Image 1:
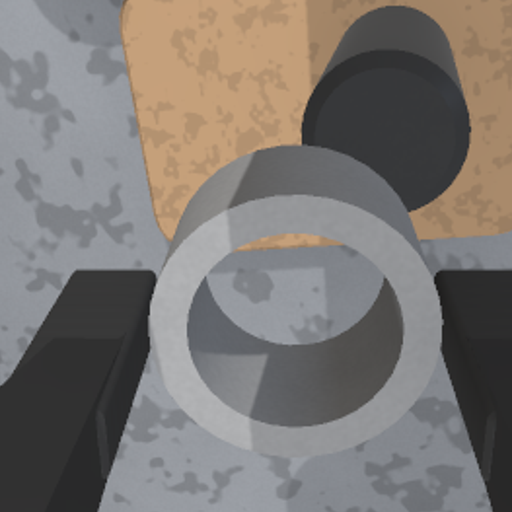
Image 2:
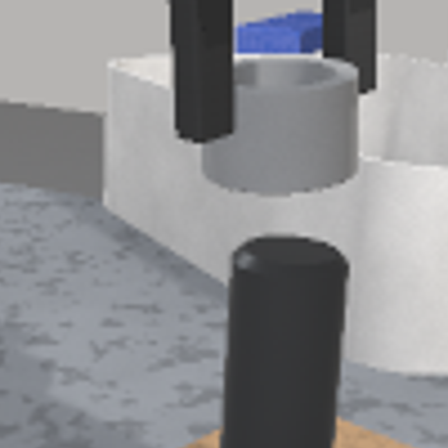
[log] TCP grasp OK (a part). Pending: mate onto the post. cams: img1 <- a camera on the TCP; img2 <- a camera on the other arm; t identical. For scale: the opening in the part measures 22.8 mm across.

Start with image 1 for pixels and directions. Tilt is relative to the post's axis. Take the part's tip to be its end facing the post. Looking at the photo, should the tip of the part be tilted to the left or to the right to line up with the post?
To the right.

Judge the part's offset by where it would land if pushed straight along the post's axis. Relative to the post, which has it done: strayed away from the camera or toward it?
away

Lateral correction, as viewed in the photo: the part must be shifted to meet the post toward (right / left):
Right
